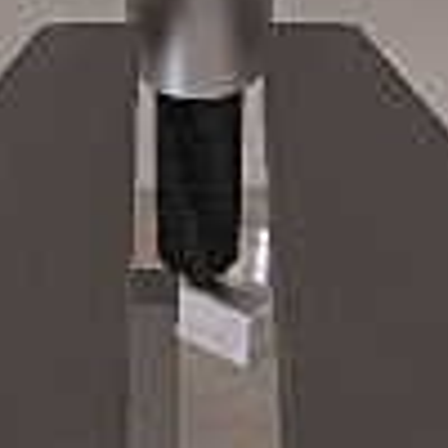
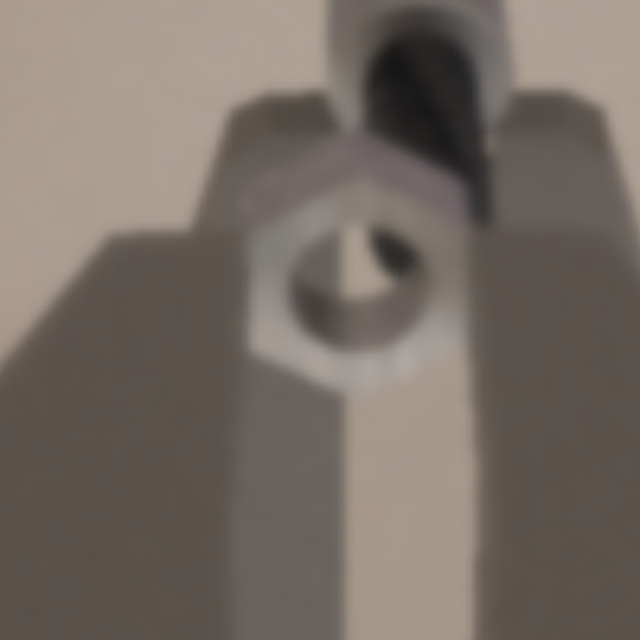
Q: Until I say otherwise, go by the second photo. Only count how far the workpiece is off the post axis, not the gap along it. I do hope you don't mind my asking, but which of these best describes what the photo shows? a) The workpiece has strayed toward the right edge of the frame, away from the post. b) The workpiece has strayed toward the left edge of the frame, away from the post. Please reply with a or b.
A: b

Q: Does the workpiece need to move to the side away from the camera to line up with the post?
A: Yes

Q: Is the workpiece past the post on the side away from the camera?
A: No
